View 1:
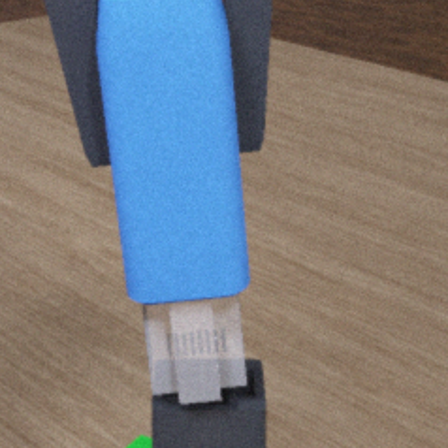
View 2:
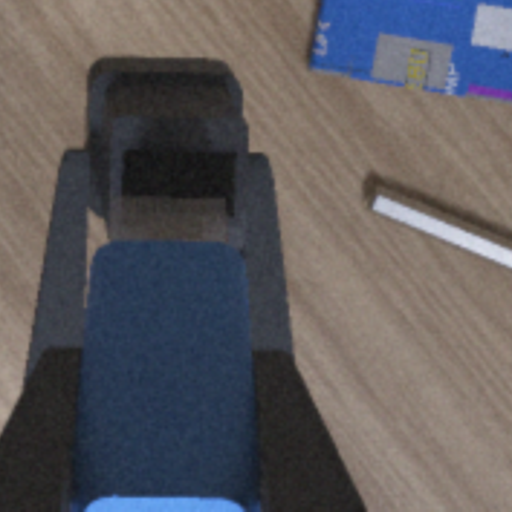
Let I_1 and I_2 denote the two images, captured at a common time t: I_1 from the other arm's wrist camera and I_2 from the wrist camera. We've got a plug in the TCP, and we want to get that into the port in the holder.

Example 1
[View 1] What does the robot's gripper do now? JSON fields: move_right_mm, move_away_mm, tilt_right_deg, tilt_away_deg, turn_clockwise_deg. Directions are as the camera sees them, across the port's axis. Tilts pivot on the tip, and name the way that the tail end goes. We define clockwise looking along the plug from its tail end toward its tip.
{"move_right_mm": 1.2, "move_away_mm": 3.6, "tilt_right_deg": 5, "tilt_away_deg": 11, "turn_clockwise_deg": 2}
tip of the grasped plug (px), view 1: (199, 374)
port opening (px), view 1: (208, 383)
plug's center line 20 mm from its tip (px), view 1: (184, 235)
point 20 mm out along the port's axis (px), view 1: (208, 233)
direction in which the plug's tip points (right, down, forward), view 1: [0.09, 0.94, 0.33]
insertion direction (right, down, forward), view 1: [0.00, 0.99, 0.13]
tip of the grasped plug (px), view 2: (168, 226)
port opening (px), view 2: (178, 183)
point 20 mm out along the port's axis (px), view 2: (199, 239)
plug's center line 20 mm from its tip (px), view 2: (167, 330)
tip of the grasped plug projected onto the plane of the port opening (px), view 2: (165, 218)
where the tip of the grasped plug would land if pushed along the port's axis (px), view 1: (199, 397)

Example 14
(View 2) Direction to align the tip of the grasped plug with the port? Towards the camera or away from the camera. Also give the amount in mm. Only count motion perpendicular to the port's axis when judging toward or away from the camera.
3 mm towards
